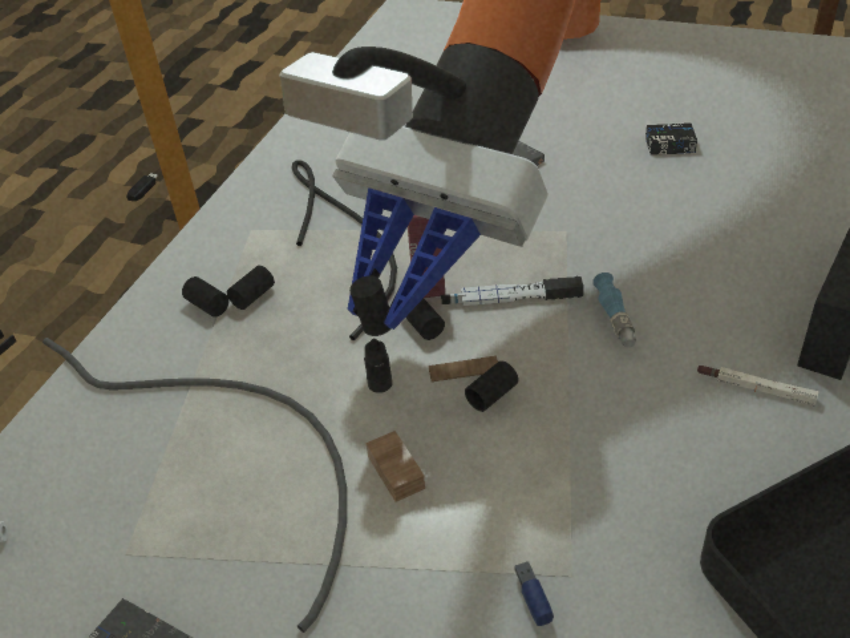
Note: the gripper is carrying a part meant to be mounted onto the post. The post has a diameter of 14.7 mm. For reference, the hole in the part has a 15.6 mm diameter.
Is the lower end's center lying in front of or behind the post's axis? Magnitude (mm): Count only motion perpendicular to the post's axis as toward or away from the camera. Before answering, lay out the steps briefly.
Lower end at (378, 325), post at (373, 340)
Gap along the axis ≈ 30.4 mm
Pushed straight on, it lands at (383, 361)
Its miss has a component of 22.0 px toward the viewer
Scale that way ≈ 1.11 px/mm
Offset = 22.0 / 1.11 = 19.8 mm
So: In front, 19.8 mm
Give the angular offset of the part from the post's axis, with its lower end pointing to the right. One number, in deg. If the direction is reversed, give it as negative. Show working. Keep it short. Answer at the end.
Lower end at (378, 325)
30 mm back along its center line: (365, 287)
If it were straight, that would be at (373, 286)
The difference has a component of 7.3 px to the left
At about 1.75 px/mm, that's 7.3 / 1.75 = 4.2 mm
Its tail end leans asin(4.2 / 30) = 8° that way, so its lower end points to the right
So: 8
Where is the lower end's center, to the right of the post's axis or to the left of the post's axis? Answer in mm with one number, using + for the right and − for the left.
4.2
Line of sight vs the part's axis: 49°
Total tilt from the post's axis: 8°
